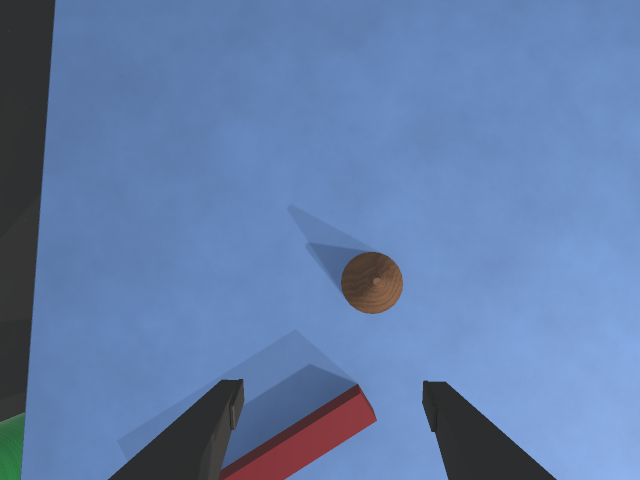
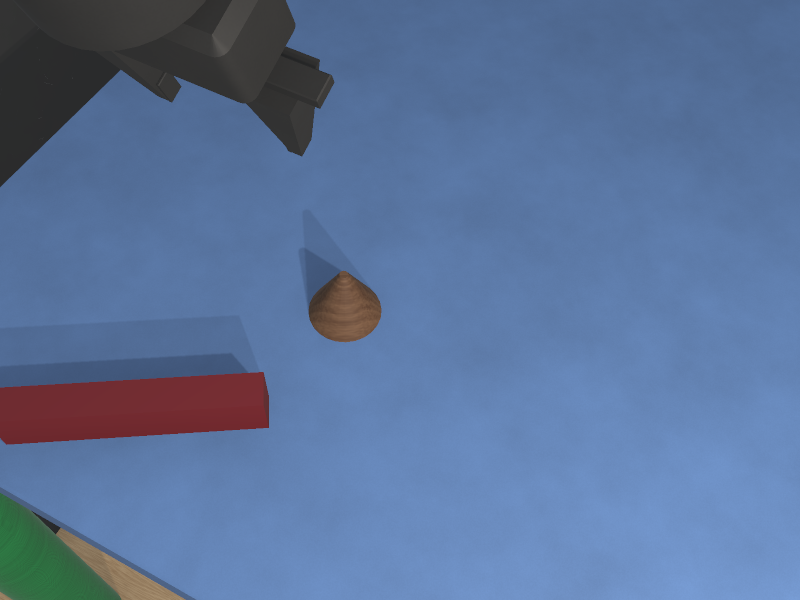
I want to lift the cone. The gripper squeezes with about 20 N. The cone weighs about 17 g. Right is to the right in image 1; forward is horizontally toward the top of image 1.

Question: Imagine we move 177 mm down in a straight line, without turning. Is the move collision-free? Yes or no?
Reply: Yes
